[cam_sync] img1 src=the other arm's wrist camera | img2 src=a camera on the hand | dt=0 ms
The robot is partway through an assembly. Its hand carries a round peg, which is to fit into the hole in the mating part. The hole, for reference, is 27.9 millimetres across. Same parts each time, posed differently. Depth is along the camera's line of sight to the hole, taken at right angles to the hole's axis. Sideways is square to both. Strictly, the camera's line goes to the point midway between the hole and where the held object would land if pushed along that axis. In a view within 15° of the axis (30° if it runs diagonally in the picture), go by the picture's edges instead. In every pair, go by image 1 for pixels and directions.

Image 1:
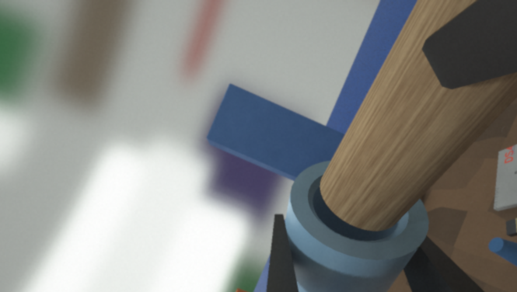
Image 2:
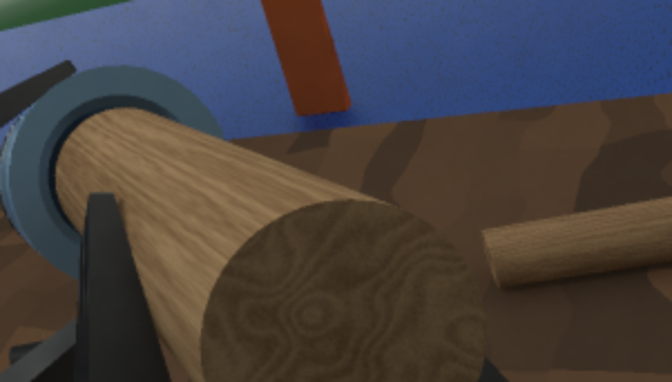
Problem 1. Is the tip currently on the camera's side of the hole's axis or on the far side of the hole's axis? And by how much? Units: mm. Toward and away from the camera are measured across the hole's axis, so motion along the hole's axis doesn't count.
far side, 0.1 mm

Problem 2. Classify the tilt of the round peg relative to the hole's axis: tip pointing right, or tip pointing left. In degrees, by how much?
left, 9.9 deg

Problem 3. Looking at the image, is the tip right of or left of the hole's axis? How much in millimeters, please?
right, 0.2 mm

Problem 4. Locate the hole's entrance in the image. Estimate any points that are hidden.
x=356, y=202

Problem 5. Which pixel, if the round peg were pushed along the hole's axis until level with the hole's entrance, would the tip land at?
x=357, y=202

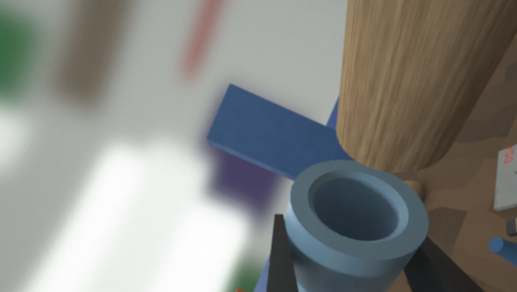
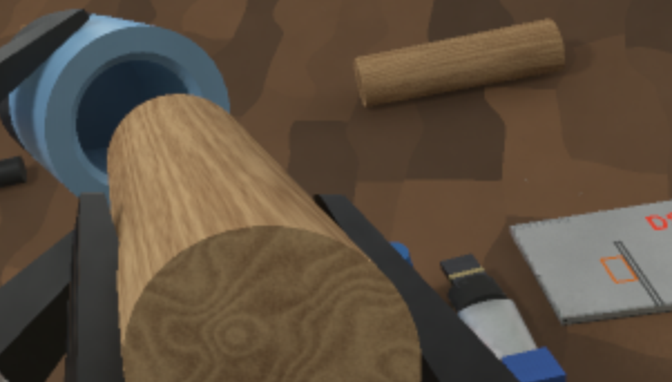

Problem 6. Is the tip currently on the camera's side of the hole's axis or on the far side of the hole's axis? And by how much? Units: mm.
camera's side, 4.2 mm

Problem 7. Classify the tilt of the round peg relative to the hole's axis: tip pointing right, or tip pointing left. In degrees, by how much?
right, 3.8 deg

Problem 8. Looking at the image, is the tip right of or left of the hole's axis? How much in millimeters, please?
right, 1.2 mm

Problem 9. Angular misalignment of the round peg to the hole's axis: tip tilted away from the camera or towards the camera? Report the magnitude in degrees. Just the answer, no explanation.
away, 17.2 deg

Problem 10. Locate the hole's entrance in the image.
x=356, y=202

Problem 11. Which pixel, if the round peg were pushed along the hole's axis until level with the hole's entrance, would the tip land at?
x=357, y=212

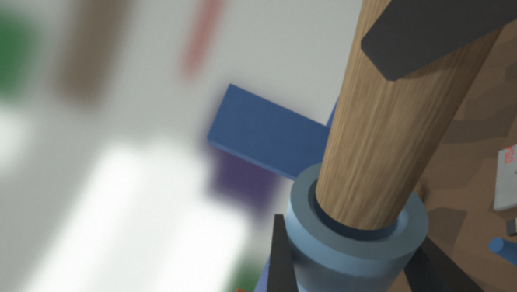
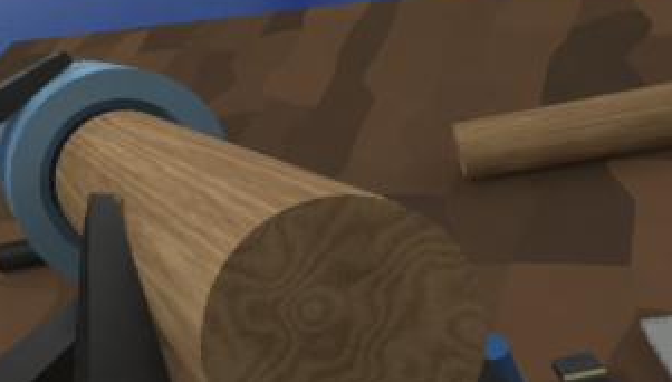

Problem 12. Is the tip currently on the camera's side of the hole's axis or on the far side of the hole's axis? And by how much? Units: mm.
far side, 0.1 mm

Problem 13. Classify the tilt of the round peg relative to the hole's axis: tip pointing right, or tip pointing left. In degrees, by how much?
right, 0.2 deg

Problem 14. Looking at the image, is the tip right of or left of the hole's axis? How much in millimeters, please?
left, 0.5 mm

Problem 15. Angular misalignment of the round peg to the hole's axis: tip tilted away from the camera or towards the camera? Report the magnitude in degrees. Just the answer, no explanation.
0.0 deg

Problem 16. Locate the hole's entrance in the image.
x=356, y=202

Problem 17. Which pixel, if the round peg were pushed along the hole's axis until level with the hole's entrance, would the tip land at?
x=355, y=201
